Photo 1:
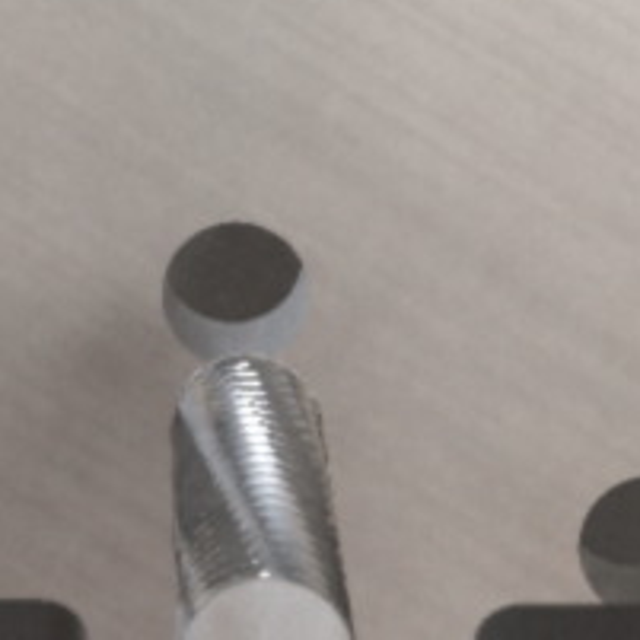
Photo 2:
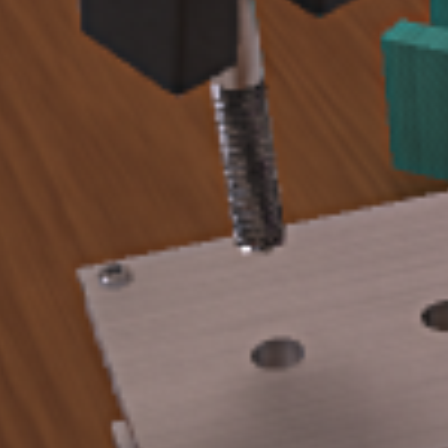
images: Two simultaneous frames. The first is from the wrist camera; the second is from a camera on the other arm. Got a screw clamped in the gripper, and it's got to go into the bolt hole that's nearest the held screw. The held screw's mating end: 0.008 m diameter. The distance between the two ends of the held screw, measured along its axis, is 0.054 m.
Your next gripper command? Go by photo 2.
It's lined up and straight, so guide it straight in.
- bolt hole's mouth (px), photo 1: (235, 294)
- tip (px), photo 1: (246, 425)
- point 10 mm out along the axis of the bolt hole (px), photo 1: (240, 353)
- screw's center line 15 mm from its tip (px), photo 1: (256, 541)
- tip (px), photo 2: (260, 240)
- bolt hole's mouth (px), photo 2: (278, 354)
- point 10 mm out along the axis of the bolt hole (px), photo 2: (271, 303)
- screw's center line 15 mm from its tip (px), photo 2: (248, 156)
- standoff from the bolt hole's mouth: 22 mm
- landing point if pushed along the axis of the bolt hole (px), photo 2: (276, 353)
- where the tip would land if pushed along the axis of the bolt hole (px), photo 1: (234, 290)
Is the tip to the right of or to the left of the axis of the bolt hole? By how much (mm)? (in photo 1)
0 mm
